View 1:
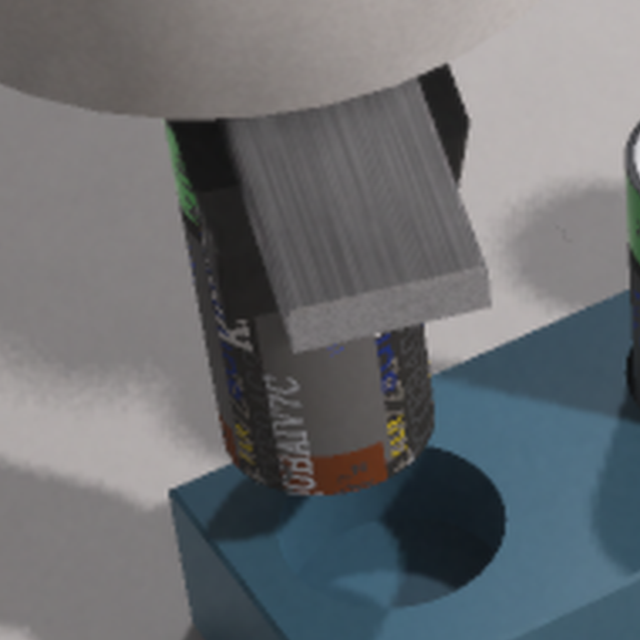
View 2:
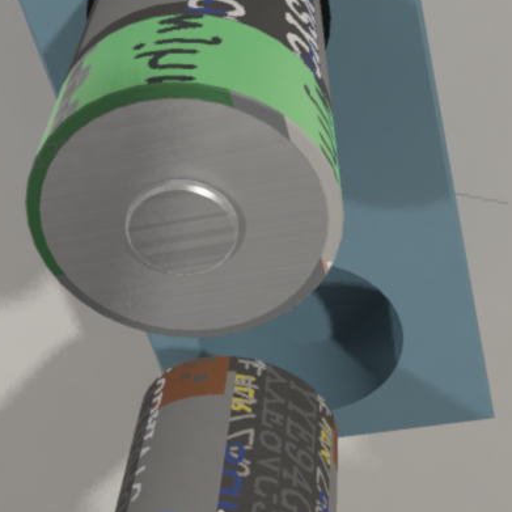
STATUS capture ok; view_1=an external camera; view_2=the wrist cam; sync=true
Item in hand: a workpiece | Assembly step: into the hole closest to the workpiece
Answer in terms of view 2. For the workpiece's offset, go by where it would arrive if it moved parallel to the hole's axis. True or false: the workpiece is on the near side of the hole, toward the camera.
False
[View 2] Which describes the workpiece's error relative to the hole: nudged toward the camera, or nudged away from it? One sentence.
It's nudged away from the camera.
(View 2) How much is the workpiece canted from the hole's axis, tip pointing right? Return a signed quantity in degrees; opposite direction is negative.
5
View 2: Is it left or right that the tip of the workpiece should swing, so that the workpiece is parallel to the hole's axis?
left
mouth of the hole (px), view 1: (392, 524)
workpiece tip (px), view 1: (329, 426)
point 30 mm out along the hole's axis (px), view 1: (371, 349)
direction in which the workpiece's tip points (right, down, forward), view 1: [0.02, 0.69, 0.73]
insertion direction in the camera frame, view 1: [-0.02, 0.63, 0.77]
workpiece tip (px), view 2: (237, 426)
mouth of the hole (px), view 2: (300, 341)
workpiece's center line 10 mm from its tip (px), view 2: (228, 493)
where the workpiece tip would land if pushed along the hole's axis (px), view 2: (239, 364)
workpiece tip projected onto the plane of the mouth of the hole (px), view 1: (338, 487)
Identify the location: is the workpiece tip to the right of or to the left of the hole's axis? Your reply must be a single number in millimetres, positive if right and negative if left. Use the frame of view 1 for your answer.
-6.1
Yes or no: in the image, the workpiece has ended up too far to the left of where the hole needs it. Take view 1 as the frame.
Yes
